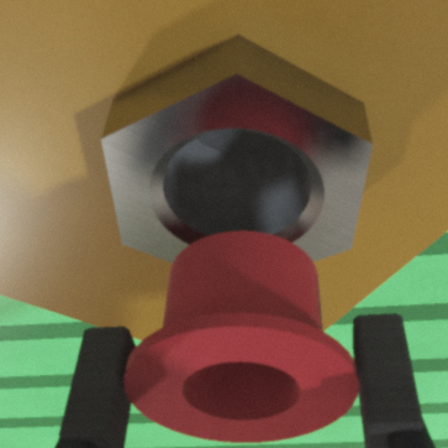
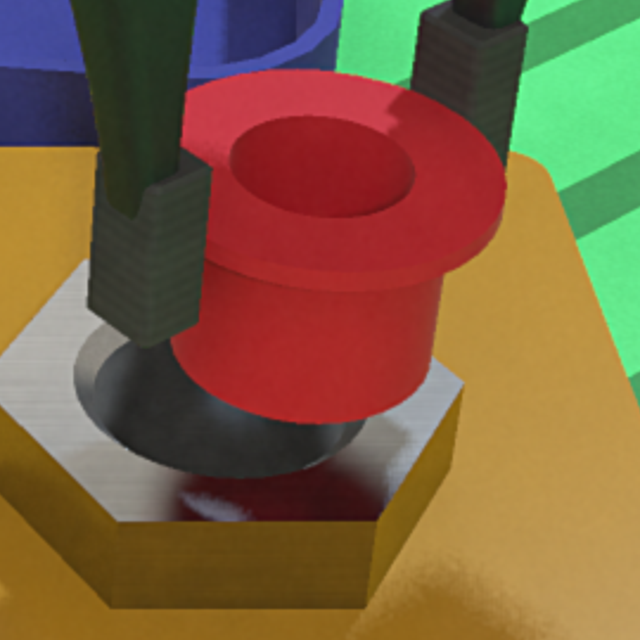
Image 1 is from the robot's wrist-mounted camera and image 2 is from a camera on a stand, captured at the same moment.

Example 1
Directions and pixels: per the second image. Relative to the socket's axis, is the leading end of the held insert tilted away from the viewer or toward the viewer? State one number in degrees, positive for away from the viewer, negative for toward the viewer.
0

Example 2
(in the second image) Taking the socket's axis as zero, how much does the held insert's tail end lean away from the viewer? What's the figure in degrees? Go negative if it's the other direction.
0

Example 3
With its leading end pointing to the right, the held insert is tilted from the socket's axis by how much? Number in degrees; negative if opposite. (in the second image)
0

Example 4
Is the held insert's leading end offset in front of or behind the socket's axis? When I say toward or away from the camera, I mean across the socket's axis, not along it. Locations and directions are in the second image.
In front

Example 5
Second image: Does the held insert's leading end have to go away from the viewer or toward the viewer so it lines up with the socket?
Away

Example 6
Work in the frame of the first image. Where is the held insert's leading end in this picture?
[243, 281]

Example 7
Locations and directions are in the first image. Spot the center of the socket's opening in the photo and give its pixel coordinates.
[236, 198]

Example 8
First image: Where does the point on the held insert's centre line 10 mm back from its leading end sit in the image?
[242, 334]

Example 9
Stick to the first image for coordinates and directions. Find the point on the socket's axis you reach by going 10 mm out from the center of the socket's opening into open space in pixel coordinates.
[234, 244]

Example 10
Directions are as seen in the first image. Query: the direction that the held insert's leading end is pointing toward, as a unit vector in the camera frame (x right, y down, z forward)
[0.02, -0.71, 0.70]

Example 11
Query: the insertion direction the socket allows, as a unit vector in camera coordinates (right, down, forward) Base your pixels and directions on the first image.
[0.02, -0.71, 0.70]

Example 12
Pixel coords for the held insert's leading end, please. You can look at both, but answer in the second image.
[300, 341]

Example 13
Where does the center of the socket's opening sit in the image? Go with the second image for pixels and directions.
[221, 382]

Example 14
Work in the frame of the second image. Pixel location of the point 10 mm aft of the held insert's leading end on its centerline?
[311, 253]

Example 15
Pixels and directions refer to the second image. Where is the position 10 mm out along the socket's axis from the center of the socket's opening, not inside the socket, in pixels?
[230, 298]

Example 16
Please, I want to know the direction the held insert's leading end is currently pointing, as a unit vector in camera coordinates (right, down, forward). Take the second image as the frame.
[-0.02, 0.84, 0.55]

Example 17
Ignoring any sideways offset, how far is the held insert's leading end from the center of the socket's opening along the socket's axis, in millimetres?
10 mm

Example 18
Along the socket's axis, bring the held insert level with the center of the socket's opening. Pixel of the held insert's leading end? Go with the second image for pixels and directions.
[290, 427]

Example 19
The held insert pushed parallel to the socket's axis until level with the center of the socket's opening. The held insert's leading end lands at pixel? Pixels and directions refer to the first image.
[244, 235]
